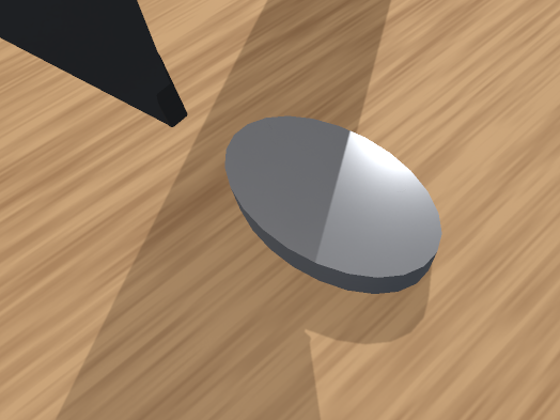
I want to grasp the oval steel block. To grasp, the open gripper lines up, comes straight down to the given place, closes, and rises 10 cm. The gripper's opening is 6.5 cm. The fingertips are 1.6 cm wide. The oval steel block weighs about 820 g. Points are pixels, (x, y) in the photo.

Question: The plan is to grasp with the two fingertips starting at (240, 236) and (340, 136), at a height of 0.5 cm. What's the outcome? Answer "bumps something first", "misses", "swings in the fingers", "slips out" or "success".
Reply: success
